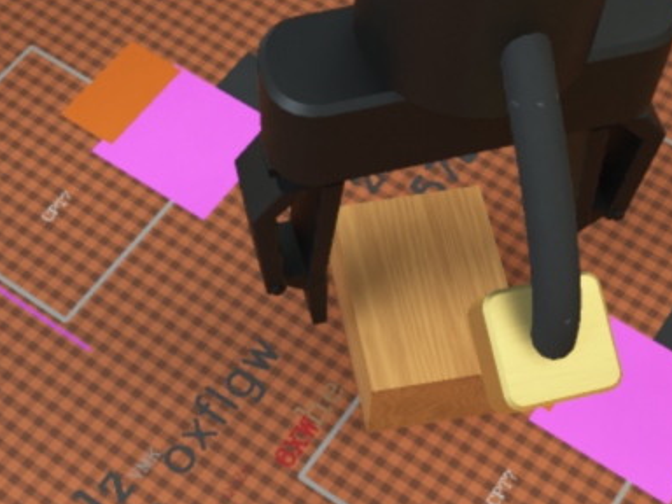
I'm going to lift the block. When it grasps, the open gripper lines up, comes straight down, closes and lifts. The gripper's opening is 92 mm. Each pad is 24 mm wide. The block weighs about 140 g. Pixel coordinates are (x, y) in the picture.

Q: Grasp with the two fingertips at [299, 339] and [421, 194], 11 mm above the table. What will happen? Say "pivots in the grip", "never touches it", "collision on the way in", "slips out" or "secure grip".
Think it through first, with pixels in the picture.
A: Way in: clear.
The fingers overlap it by 31 mm from their tips.
They meet a corner or a slope.
That's too steep for friction to hold.
Answer: slips out
